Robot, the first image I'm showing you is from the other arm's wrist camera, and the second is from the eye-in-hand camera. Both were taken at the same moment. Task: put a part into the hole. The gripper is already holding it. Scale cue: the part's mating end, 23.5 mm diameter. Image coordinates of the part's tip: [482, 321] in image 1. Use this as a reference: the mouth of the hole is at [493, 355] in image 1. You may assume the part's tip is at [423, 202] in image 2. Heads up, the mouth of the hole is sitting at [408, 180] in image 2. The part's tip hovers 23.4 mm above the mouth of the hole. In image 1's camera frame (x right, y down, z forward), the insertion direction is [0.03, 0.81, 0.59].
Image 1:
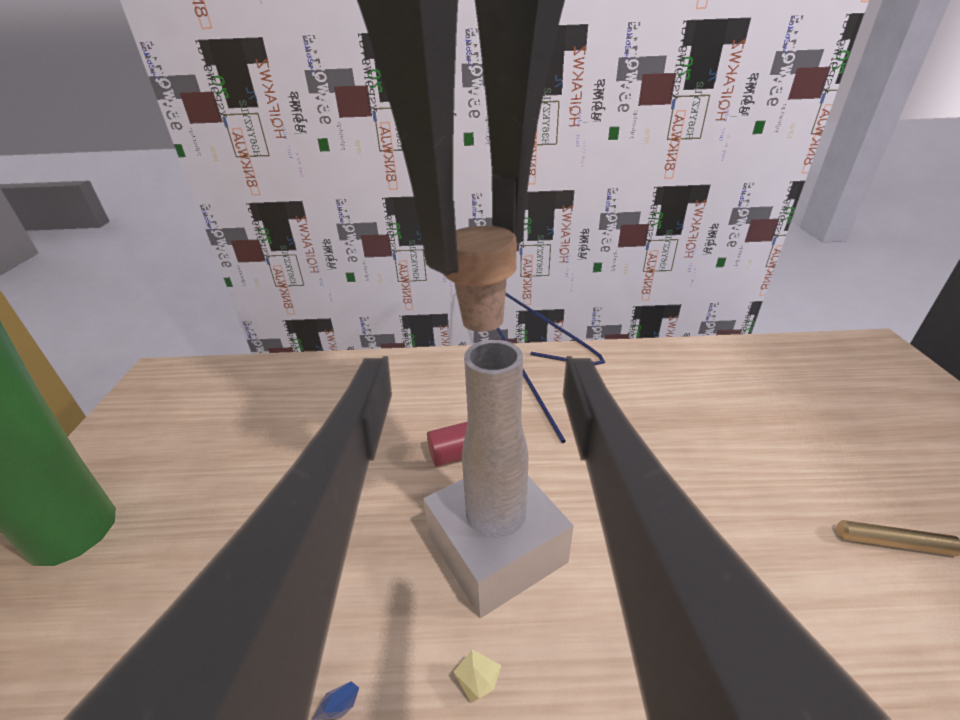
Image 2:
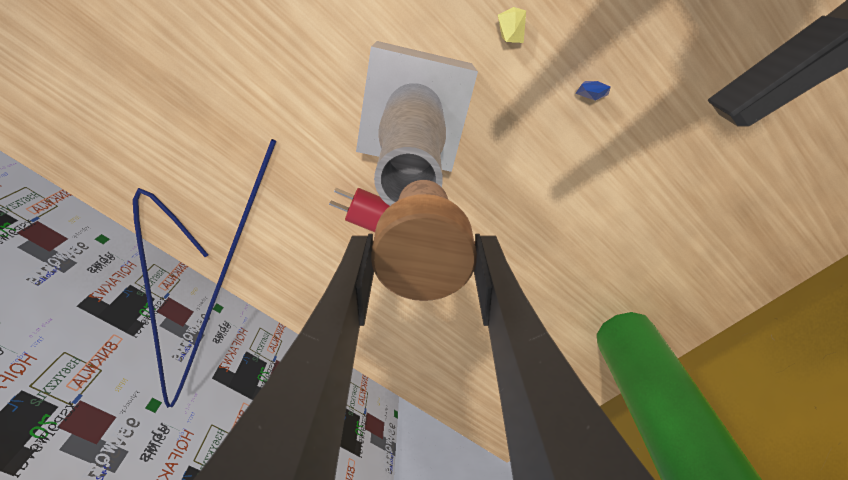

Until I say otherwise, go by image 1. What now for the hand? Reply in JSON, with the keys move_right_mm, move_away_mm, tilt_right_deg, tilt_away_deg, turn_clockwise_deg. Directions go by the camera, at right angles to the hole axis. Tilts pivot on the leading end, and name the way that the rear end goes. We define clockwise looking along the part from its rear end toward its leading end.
{"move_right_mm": 4.8, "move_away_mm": 4.5, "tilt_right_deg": 2, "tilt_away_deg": -1, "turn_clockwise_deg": 0}
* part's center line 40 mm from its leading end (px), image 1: [477, 239]
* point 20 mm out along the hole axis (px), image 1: [493, 322]
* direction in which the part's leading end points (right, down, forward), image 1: [0.06, 0.82, 0.57]
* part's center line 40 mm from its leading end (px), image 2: [424, 260]
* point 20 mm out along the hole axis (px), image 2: [406, 199]
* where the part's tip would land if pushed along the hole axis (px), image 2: [423, 180]
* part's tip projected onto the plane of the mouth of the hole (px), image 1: [484, 361]
